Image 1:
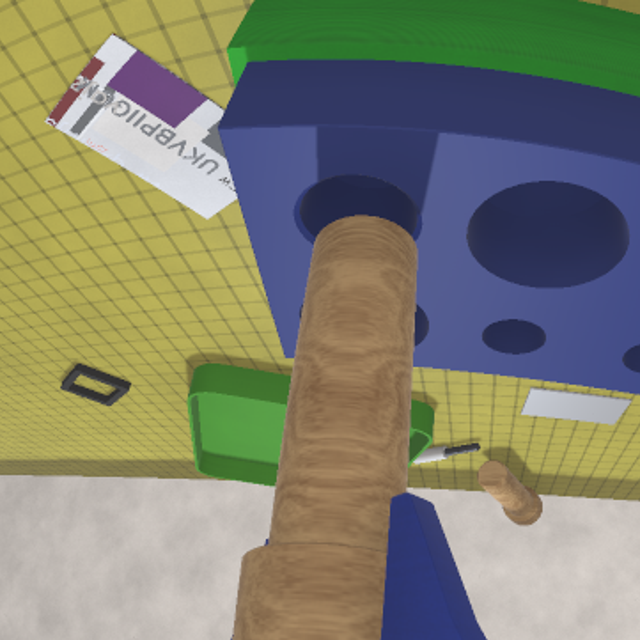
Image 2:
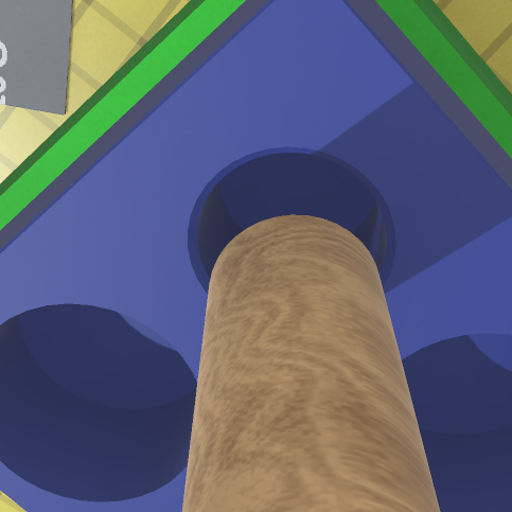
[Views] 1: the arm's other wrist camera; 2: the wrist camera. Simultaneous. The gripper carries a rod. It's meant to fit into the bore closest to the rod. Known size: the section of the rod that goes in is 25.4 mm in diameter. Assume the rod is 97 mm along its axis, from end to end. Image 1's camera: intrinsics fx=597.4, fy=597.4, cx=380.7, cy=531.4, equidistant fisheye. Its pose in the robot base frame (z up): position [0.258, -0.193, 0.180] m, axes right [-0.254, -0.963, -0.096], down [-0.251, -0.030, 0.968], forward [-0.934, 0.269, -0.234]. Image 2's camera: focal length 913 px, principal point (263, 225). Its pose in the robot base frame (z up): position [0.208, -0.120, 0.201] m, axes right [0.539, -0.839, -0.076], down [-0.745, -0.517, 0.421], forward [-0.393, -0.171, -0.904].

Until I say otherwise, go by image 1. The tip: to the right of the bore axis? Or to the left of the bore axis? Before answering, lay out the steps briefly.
Tip at (366, 248), bore at (357, 220)
Gap along the axis ≈ 8.2 mm
Pushed straight in, it lands at (369, 224)
Its miss has a component of 12.5 px to the right
Scale that way ≈ 3.98 px/mm
Offset = 12.5 / 3.98 = 3.1 mm
So: right
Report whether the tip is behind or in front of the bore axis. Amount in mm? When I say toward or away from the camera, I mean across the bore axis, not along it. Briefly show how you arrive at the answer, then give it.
Image 1: tip at (366, 248), bore at (357, 220)
Image 2: tip at (294, 288), bore at (290, 245)
Let g be the gap along the axis, d the offset away from image 1's camera, and s the offset to the right in image 1
s ≈ 3.1 mm
In image 1 it looks 6.6 mm out along the axis: 0.73 g + 0.68 d - 0.01 s = 6.6
In image 2 it looks 1.3 mm across the axis (right is positive): -0.76 d + 0.65 s = 1.3
Solving: g = 8.2 mm, d = 0.9 mm
So: behind, 0.9 mm
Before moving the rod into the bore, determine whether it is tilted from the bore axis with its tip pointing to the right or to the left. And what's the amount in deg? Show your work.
Tip at (366, 248)
50 mm back along its center line: (347, 424)
If it were straight, that would be at (340, 431)
The difference has a component of 5.8 px to the right
At about 4.86 px/mm, that's 5.8 / 4.86 = 1.2 mm
Its back end leans asin(1.2 / 50) = 1° that way, so its tip points to the left
So: left, 1°
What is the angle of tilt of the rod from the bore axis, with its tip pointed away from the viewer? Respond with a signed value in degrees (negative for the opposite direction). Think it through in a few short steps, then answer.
If it were straight, the rod would be seen about 50° from end-on
It's seen about 45° from end-on
Its back end leans 50 - 45 = 5° toward the viewer, so its tip points away from the viewer
So: 5
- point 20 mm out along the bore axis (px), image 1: (347, 280)
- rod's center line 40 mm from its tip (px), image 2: (305, 459)
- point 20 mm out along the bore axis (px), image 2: (283, 310)
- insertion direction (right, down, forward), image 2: [0.08, -0.42, 0.90]
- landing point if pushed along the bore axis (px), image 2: (296, 263)
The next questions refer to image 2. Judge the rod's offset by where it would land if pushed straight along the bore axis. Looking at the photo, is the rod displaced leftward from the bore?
No
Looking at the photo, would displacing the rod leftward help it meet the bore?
Yes
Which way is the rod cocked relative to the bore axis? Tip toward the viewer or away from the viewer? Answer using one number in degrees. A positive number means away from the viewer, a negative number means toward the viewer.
2
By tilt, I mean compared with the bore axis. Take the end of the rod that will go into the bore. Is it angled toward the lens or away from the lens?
Away from the lens
